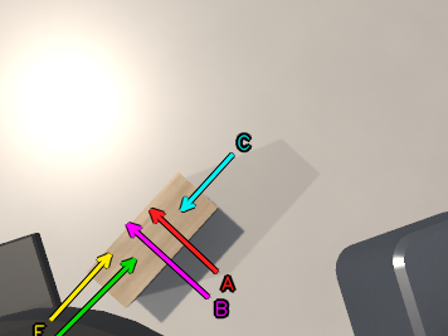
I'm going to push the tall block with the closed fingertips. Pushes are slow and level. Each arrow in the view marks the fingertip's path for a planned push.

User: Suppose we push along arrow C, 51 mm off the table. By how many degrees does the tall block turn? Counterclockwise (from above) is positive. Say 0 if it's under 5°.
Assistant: 0
